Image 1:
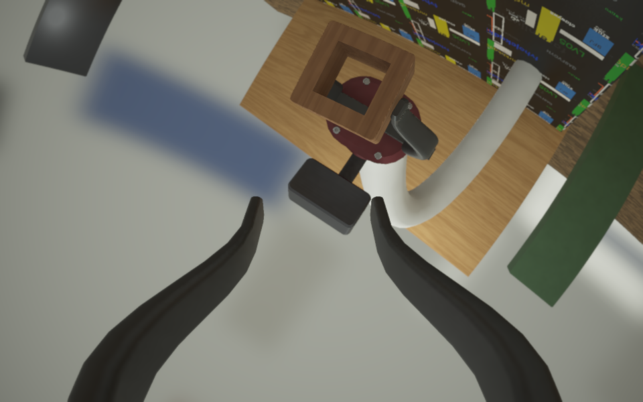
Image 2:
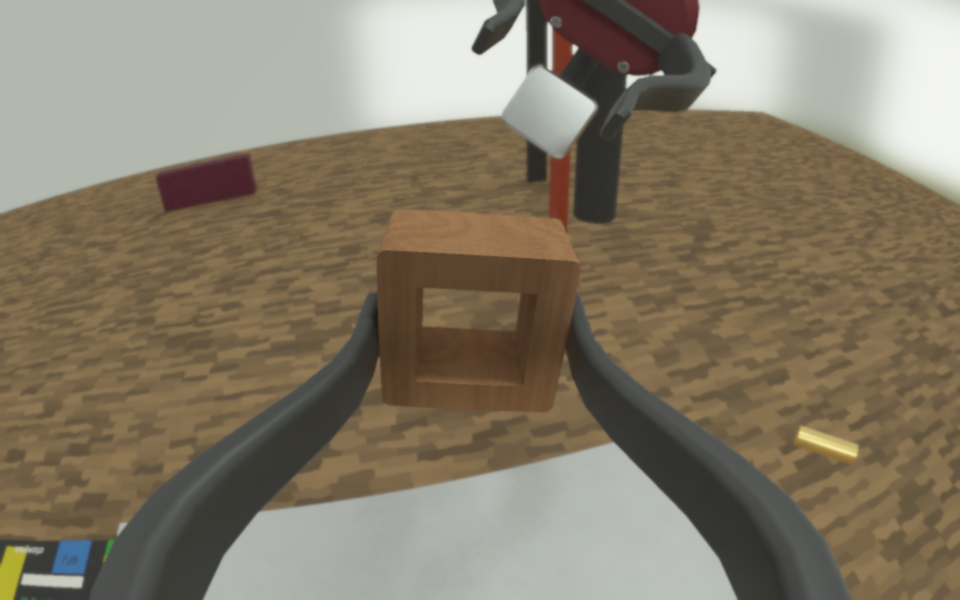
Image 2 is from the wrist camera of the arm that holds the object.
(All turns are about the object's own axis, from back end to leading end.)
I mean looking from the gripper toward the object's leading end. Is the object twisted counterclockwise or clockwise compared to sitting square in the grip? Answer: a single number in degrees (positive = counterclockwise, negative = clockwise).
-4.3
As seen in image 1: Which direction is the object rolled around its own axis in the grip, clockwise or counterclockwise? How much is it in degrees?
counterclockwise, 4.3°
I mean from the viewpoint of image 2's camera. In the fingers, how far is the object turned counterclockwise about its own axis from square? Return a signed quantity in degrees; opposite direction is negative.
-4.3
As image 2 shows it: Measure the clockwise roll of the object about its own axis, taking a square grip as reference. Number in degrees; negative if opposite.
4.3
